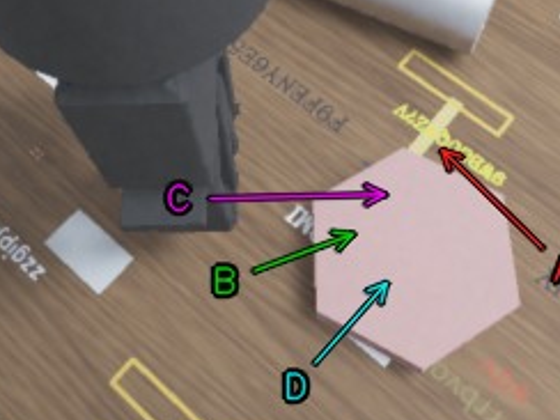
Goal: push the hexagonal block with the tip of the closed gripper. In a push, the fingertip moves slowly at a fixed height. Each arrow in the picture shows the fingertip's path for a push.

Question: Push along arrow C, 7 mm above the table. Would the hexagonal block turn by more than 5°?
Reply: Yes
